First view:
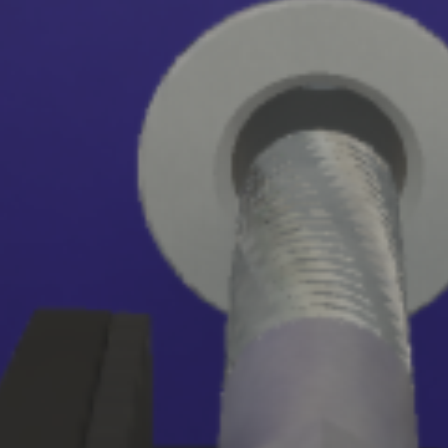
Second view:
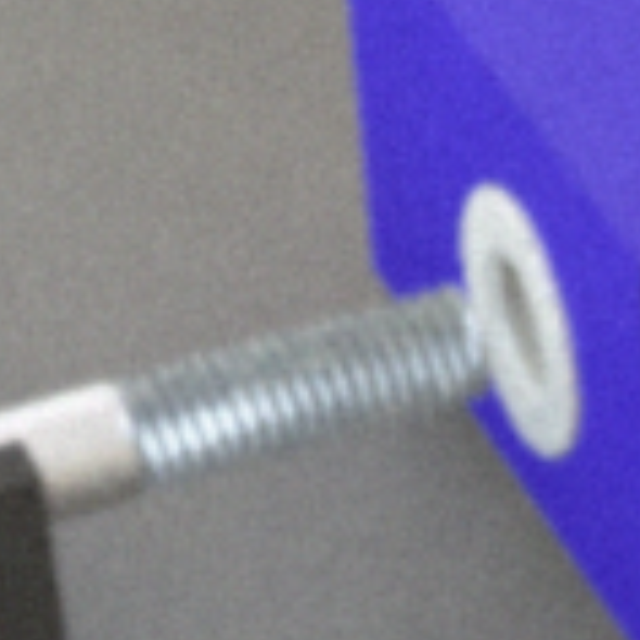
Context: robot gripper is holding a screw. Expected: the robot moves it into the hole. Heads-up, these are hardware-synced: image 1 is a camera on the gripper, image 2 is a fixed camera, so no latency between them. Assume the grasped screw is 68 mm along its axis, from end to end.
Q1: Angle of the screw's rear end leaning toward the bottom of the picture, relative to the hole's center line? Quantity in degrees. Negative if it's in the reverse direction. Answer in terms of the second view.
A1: 0.2
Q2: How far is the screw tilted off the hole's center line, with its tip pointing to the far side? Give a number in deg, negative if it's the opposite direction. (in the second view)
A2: 0.4
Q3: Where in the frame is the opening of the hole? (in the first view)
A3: (318, 173)
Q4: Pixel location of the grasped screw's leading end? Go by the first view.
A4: (318, 201)
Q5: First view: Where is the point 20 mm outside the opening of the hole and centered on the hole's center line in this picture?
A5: (316, 272)
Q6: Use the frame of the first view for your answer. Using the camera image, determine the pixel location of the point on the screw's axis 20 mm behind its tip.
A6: (318, 306)
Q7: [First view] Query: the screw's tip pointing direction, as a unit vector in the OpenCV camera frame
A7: [-0.02, -0.28, 0.96]
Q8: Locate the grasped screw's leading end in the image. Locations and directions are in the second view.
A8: (469, 341)
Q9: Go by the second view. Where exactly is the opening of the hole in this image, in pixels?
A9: (514, 324)
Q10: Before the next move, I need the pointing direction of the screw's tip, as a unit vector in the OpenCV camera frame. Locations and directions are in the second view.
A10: [0.88, -0.25, 0.40]
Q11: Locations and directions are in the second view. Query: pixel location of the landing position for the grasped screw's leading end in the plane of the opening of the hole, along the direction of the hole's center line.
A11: (514, 328)
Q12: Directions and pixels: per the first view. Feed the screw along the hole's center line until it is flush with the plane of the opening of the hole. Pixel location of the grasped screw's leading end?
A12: (318, 180)
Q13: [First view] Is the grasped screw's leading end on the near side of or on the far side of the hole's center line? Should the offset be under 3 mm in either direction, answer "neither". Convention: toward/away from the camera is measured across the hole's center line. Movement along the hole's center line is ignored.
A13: neither
